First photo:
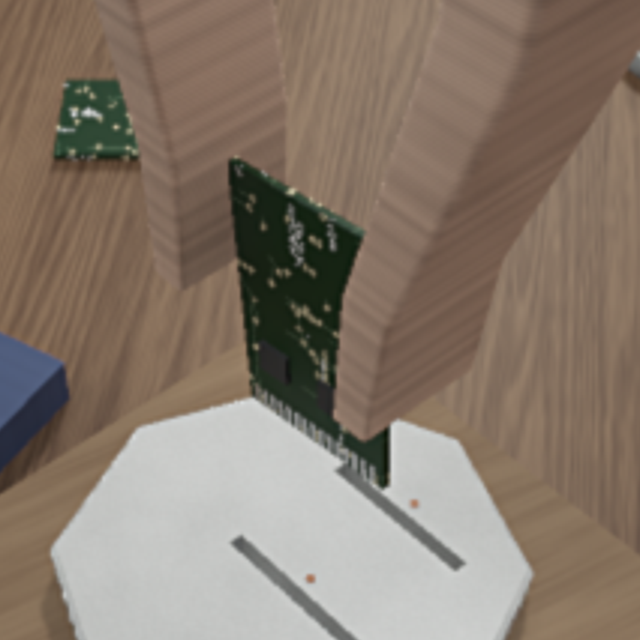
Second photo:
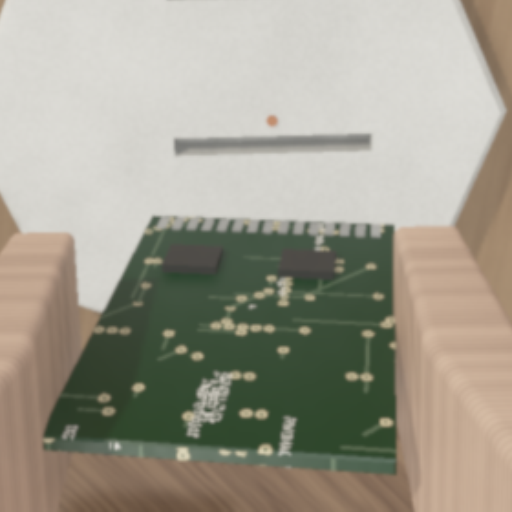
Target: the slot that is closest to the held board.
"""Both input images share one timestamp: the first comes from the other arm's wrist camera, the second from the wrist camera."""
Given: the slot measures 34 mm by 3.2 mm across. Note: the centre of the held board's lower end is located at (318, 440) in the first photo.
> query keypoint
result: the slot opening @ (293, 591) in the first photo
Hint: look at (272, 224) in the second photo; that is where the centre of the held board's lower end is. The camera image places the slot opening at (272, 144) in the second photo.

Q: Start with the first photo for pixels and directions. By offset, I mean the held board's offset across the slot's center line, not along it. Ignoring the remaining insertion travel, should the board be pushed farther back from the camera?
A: No.
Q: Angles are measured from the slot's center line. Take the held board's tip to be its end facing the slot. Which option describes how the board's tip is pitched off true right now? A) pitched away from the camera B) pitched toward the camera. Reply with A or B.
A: B
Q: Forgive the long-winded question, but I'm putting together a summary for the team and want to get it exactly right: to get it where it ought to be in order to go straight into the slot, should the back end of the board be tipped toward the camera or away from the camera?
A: Toward
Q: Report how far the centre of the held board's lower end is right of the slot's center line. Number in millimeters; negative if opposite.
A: 3.1
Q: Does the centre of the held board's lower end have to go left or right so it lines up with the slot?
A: left
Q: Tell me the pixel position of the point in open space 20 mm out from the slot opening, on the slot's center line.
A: (295, 526)
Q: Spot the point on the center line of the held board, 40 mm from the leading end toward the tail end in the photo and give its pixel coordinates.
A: (306, 234)
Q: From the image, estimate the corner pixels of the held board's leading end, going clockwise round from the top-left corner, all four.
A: (251, 397), (258, 393), (389, 486), (382, 491)
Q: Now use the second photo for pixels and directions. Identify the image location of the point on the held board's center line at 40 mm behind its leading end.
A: (223, 415)
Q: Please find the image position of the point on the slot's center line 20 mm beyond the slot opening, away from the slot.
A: (273, 194)
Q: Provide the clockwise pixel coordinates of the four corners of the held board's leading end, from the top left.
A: (152, 214), (395, 223), (394, 235), (153, 225)
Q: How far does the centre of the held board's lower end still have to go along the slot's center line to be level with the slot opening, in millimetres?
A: 39.2 mm
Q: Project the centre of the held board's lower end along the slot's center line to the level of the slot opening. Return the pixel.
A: (270, 119)
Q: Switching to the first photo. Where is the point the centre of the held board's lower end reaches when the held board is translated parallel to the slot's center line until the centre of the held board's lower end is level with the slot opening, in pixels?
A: (310, 577)
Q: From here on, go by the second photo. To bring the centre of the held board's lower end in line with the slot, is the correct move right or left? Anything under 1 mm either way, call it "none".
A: none
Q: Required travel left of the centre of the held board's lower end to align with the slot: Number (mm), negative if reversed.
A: -0.3
